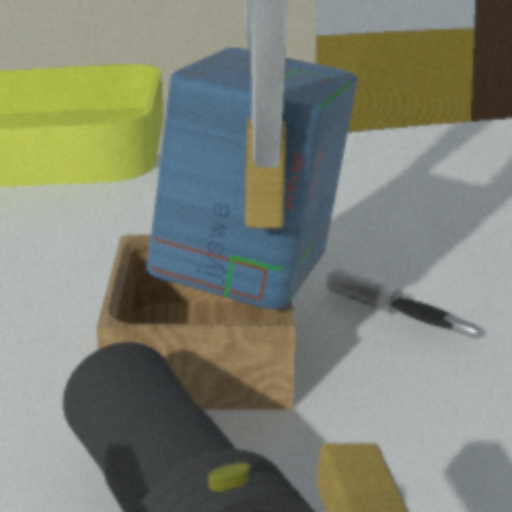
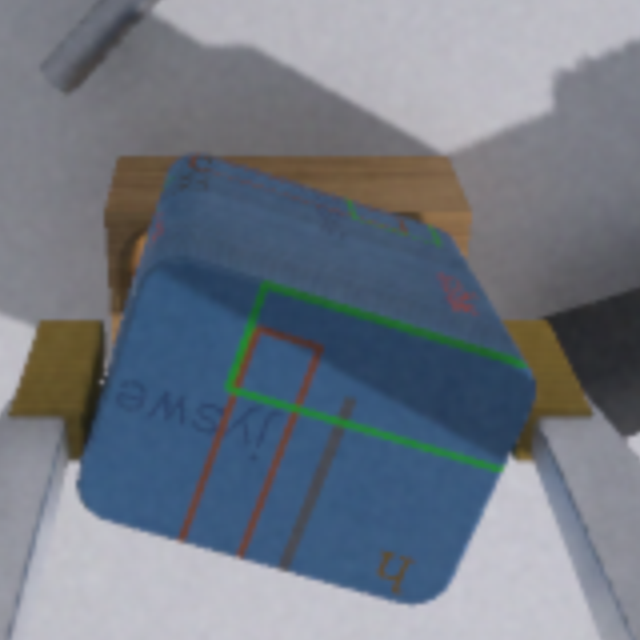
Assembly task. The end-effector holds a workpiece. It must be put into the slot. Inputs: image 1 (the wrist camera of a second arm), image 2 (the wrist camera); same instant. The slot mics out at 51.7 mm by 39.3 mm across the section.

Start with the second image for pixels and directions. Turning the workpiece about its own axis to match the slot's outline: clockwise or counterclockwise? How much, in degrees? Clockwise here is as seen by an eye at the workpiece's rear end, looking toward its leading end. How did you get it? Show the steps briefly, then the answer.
Across its leading end, its midline runs from (147, 249) to (422, 333)
Matched to the slot, that would run from (141, 291) to (432, 292)
So it's rolled about 18° clockwise
So: counterclockwise, 18 degrees
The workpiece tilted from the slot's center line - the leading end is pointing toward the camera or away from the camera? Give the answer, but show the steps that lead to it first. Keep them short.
If it were straight, the workpiece would be seen about 31° from end-on
It's seen about 21° from end-on
Its rear end leans 31 - 21 = 10° toward the camera, so its leading end points away from the camera
So: away
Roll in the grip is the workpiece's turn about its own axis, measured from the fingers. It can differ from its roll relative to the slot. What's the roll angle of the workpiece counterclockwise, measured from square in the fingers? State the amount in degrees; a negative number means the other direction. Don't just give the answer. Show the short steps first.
Across its leading end, its midline runs from (147, 249) to (422, 333)
Square in the fingers, that would run from (141, 291) to (432, 292)
So it's rolled about 18° clockwise
So: -18
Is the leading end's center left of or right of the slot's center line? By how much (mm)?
right, 0.8 mm
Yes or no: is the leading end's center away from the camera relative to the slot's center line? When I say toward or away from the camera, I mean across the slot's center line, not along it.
no
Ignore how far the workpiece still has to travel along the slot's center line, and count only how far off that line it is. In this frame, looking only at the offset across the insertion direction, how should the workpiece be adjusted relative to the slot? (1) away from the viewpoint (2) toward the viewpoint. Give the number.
1
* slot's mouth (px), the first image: (198, 275)
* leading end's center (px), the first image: (240, 260)
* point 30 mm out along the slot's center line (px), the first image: (194, 164)
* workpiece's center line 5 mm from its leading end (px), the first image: (243, 242)
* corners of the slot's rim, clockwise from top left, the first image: (132, 239), (271, 237), (279, 319), (112, 321)
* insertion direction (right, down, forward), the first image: [0.07, 0.87, 0.48]
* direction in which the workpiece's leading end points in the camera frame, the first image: [-0.09, 0.86, 0.50]
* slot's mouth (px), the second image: (285, 334)
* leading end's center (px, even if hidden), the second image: (286, 292)
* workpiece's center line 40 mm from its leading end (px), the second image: (299, 407)
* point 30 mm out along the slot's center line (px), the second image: (292, 448)
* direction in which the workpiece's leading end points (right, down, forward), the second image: [0.00, -0.32, 0.95]
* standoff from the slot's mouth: 4.0 mm
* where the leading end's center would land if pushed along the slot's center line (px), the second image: (285, 279)
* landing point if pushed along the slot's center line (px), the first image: (240, 274)
